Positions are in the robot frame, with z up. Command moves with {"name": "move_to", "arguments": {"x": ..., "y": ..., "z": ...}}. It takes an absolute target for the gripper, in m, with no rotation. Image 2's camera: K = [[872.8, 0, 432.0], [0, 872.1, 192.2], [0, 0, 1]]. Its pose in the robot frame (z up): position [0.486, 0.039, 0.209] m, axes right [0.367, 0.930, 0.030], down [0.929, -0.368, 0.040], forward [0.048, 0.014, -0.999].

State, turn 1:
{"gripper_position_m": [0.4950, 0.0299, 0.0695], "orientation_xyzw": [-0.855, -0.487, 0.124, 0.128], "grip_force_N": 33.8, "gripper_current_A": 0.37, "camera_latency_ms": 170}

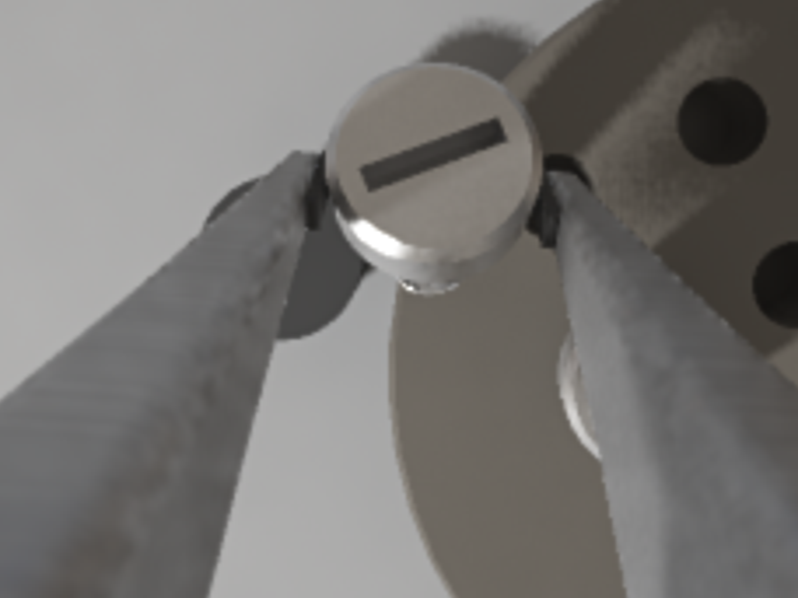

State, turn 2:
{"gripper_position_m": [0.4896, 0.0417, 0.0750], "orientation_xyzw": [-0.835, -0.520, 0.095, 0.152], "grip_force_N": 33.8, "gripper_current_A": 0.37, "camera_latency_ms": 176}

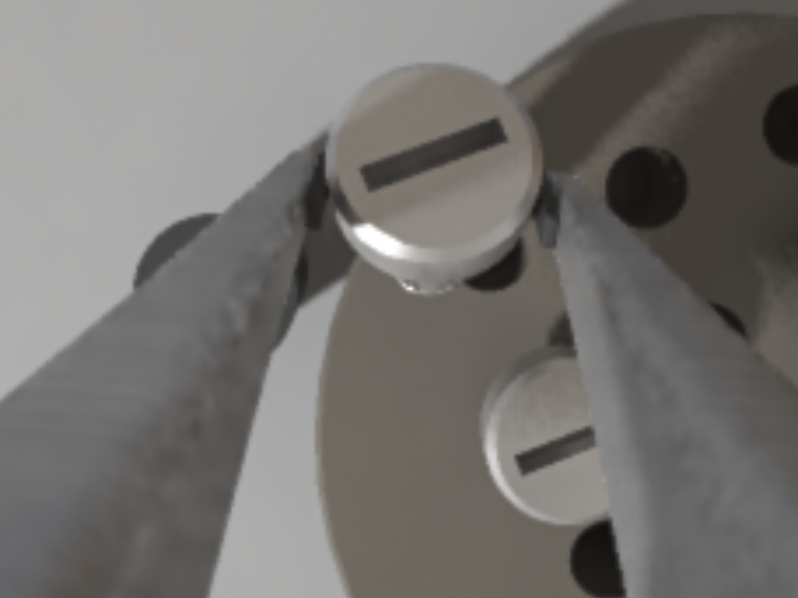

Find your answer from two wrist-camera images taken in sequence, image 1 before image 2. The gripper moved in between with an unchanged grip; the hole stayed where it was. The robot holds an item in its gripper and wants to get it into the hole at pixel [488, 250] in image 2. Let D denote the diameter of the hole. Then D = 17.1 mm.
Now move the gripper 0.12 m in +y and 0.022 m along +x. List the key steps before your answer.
Now at [0.4896, 0.0417, 0.0750]
Move by [0.0220, 0.1200, 0.0000]
x: 0.4896 + 0.0220 = 0.5116
y: 0.0417 + 0.1200 = 0.1617
z: 0.0750 + 0.0000 = 0.0750
So: {"name": "move_to", "arguments": {"x": 0.5116, "y": 0.1617, "z": 0.0750}}
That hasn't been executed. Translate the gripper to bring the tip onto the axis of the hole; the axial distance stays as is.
{"name": "move_to", "arguments": {"x": 0.4939, "y": 0.0531, "z": 0.0750}}
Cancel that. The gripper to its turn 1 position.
{"name": "move_to", "arguments": {"x": 0.4950, "y": 0.0299, "z": 0.0695}}
